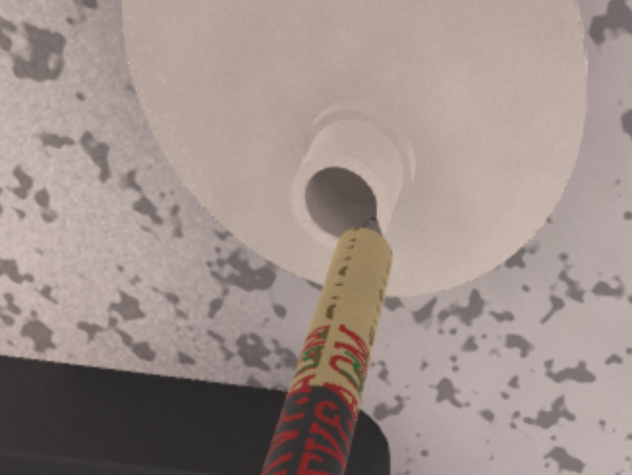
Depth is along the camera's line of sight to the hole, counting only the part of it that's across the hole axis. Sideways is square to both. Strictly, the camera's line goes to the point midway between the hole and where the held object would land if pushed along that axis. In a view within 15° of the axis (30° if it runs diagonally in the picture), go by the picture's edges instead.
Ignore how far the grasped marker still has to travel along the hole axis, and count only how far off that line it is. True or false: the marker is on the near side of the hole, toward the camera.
True
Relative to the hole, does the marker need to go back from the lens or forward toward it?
Back from the lens, 8.4 mm.
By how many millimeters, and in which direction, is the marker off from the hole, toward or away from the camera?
8.4 mm toward the camera
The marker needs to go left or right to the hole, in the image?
Left
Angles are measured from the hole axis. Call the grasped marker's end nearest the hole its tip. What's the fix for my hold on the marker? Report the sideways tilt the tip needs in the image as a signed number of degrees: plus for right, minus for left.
2°
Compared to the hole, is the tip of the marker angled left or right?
Left.
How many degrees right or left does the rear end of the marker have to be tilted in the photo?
2° left.
